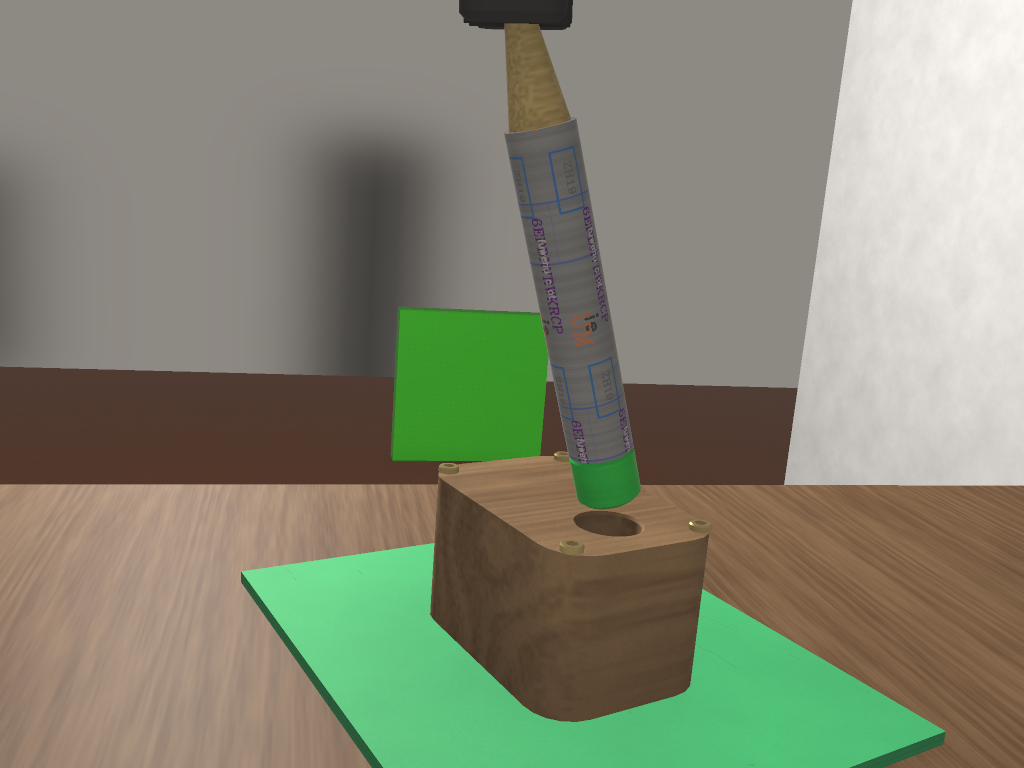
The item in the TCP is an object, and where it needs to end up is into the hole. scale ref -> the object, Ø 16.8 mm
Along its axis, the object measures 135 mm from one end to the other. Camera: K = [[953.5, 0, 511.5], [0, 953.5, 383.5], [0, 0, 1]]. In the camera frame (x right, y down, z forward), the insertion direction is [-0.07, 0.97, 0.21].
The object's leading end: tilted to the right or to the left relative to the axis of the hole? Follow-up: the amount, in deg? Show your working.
Leading end at [609, 495]
50 mm back along its center line: [575, 314]
If it were straight, that would be at [628, 305]
The difference has a component of 51.1 px to the left
At about 4.06 px/mm, that's 51.1 / 4.06 = 12.6 mm
Its back end leans asin(12.6 / 50) = 15° that way, so its leading end points to the right
=> Right, 15°
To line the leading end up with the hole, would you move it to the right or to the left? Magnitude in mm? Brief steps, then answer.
Leading end at [609, 495], hole at [609, 523]
Gap along the axis ≈ 8.0 mm
Pushed straight in, it lands at [606, 524]
Its miss has a component of 2.5 px to the left
Scale that way ≈ 3.82 px/mm
Offset = 2.5 / 3.82 = 0.7 mm
=> Right, 0.7 mm
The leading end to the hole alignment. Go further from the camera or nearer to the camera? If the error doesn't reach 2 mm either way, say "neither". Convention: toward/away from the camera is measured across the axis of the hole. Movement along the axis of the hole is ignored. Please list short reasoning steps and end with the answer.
Leading end at [609, 495], hole at [609, 523]
Gap along the axis ≈ 8.0 mm
Pushed straight in, it lands at [606, 524]
Its miss has a component of 1.3 px nearer to the camera
Scale that way ≈ 1.3 px/mm
Offset = 1.3 / 1.3 = 1.0 mm
=> neither
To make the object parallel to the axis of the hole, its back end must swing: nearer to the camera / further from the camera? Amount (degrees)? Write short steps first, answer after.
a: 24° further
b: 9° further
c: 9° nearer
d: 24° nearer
If it were straight, the object would be seen about 72° from end-on
It's seen about 63° from end-on
Its back end leans 72 - 63 = 9° nearer to the camera, so its leading end points further from the camera
=> b
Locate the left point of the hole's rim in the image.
[576, 519]
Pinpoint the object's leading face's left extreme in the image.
[581, 498]
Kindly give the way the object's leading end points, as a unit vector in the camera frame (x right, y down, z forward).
[0.20, 0.92, 0.34]
